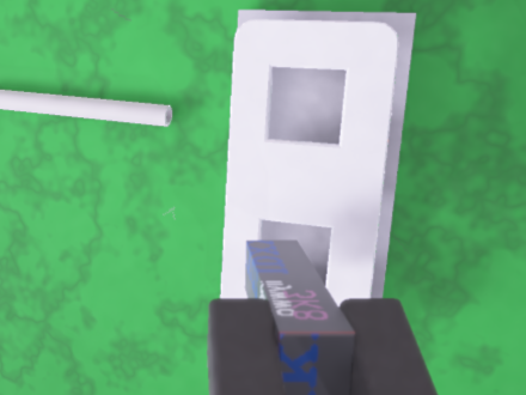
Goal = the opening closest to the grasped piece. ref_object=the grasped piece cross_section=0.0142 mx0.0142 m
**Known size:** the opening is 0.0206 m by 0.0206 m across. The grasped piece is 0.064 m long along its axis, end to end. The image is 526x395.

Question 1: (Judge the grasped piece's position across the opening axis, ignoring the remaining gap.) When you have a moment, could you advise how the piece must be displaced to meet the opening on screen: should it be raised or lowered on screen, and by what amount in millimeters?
Lowered, 1.0 mm
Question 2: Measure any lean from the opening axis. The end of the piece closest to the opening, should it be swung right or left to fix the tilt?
It should be swung right.
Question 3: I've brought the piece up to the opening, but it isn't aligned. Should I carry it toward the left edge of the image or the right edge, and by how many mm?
The right edge, 4.4 mm
